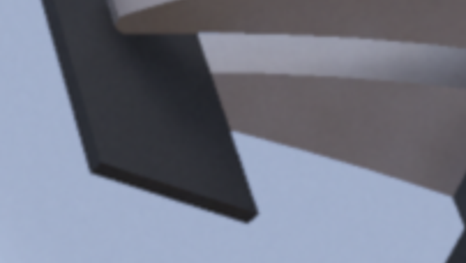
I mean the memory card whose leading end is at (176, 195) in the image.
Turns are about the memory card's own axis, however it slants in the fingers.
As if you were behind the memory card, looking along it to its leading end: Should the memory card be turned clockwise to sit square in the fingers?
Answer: Yes
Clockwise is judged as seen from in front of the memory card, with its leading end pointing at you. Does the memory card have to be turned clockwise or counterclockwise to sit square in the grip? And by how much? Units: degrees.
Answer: 25° counterclockwise
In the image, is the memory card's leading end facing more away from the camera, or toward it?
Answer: Toward
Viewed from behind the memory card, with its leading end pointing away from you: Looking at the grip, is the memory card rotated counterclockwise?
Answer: Yes
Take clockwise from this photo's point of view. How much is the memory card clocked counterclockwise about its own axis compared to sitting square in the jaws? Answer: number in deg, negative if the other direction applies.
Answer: -25
